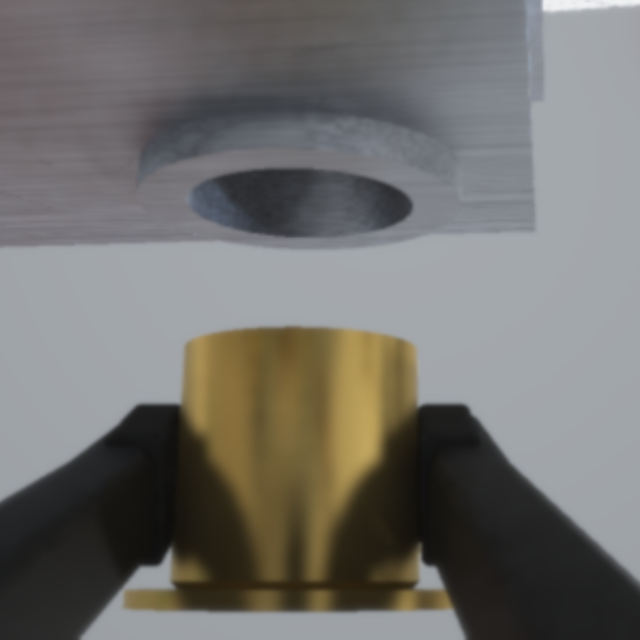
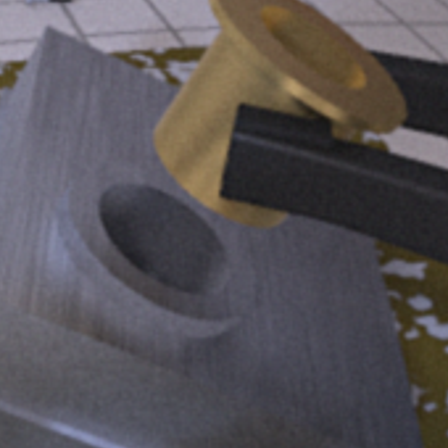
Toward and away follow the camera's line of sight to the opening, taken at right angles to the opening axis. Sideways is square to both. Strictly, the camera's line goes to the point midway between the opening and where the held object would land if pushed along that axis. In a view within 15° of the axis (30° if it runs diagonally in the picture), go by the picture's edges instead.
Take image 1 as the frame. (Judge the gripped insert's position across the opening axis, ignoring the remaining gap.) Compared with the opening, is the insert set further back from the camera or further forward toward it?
Further forward
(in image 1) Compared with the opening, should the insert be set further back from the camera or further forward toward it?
Further back
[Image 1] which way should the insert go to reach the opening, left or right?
left
